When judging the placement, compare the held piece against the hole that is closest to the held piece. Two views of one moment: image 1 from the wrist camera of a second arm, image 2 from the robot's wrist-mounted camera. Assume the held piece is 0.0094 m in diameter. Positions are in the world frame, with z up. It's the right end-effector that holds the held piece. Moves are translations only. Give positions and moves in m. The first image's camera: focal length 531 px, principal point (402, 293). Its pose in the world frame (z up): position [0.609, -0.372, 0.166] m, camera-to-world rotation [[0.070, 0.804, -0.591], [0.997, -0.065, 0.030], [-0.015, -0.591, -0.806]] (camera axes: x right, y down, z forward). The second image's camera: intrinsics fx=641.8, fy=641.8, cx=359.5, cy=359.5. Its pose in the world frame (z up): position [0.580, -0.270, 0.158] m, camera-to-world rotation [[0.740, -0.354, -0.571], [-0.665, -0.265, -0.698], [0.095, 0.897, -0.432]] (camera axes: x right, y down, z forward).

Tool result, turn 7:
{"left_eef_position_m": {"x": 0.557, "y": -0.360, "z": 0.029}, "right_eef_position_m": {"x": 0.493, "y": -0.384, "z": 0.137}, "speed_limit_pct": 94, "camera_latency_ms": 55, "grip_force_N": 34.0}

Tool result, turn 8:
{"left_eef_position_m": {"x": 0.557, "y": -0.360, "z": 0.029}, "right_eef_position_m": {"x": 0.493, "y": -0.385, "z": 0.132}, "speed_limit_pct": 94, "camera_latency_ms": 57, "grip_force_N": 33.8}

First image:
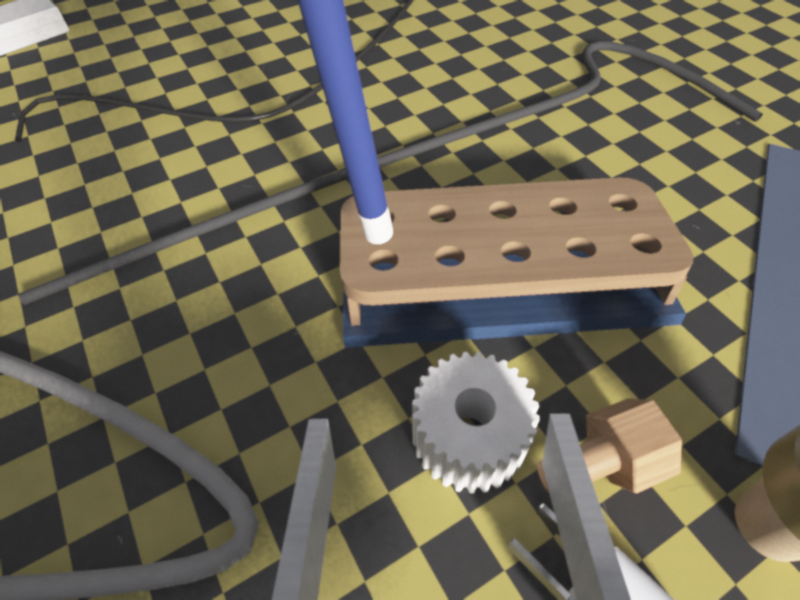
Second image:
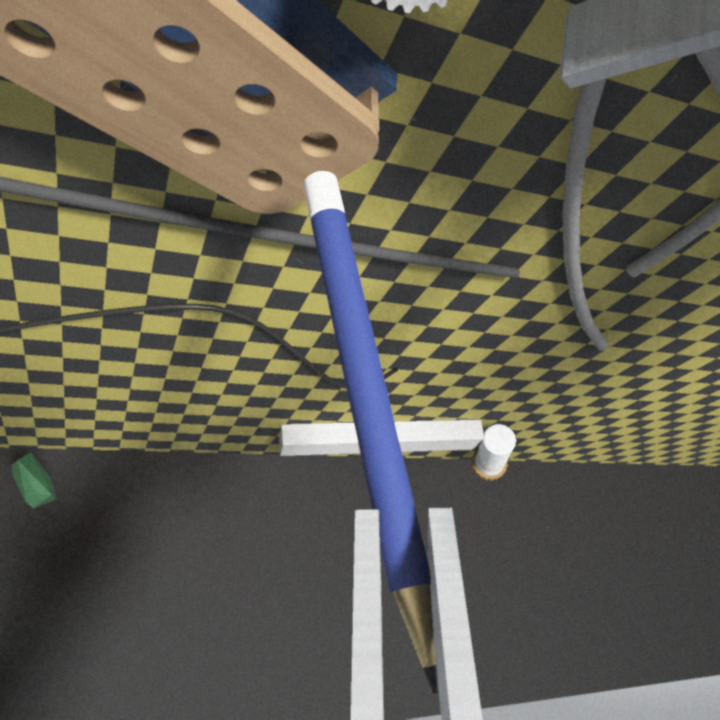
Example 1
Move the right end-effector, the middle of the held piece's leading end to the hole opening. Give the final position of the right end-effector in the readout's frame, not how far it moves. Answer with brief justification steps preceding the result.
Now at {"x": 0.493, "y": -0.385, "z": 0.132}
Move by {"x": 0.002, "y": 0.001, "z": -0.011}
x: 0.493 + 0.002 = 0.495
y: -0.385 + 0.001 = -0.384
z: 0.132 - 0.011 = 0.121
=> {"x": 0.495, "y": -0.384, "z": 0.121}

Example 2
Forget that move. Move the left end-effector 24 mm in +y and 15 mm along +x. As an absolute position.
{"x": 0.572, "y": -0.336, "z": 0.029}
